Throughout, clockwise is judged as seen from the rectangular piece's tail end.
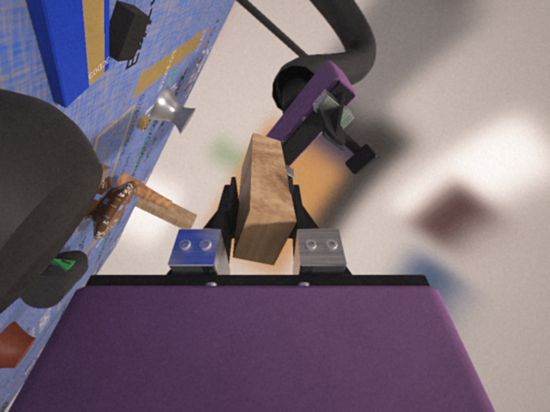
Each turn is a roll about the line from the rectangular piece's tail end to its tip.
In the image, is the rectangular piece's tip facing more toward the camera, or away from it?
away
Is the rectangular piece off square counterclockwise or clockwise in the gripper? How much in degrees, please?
clockwise, 19°
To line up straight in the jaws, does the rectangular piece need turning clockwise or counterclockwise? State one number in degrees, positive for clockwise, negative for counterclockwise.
-19
